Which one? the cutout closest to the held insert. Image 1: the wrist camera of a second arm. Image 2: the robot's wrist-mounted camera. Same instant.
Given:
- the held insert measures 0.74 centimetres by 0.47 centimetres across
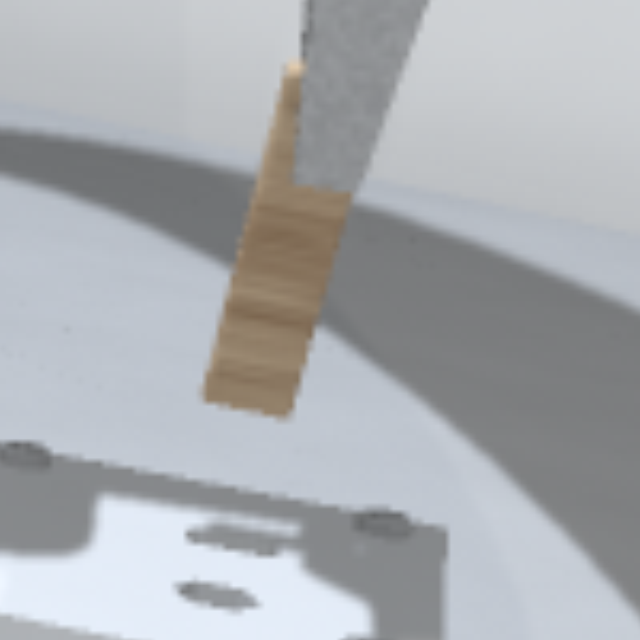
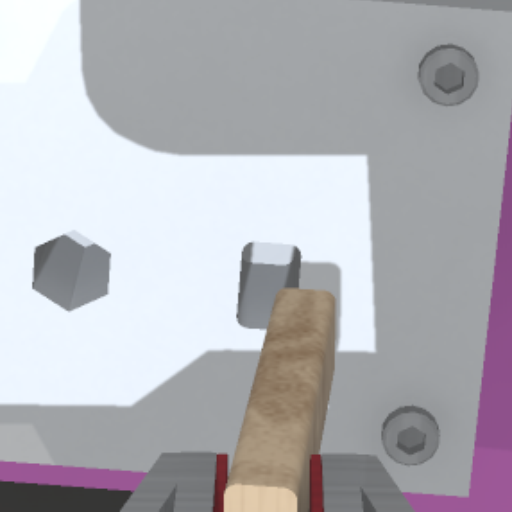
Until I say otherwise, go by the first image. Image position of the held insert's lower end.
(246, 401)
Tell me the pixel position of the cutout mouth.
(232, 542)
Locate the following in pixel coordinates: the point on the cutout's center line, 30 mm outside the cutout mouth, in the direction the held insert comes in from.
(310, 180)
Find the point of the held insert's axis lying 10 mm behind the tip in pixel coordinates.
(277, 286)
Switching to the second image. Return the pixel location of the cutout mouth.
(268, 286)
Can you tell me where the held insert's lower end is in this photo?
(305, 333)
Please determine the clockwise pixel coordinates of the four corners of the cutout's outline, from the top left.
(242, 240), (302, 245), (294, 331), (235, 327)
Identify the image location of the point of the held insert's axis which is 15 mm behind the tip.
(282, 436)
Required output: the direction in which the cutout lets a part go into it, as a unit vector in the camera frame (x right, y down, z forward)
[0.00, -0.20, 0.98]
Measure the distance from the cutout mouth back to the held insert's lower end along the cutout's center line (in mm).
11
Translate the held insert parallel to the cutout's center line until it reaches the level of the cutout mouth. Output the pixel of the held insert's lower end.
(303, 273)
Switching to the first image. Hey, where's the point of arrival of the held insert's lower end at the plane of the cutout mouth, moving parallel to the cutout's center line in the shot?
(218, 531)
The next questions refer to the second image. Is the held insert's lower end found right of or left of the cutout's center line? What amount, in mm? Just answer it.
3 mm right
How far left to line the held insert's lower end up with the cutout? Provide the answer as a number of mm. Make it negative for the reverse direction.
3
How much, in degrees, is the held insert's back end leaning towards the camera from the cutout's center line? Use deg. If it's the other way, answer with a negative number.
-2
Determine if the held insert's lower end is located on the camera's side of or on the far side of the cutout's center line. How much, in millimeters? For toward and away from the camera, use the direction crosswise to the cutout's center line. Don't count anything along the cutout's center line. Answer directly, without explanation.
1 mm to the camera's side
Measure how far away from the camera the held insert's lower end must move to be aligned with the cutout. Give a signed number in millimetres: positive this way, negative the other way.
1
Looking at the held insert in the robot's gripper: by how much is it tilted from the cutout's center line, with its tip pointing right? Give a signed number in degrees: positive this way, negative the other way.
7
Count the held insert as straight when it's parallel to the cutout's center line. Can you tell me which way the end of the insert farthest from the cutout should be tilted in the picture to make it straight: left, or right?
Right
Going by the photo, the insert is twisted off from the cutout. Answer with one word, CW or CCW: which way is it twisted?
CCW
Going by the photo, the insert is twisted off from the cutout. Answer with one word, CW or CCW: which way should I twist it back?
CW
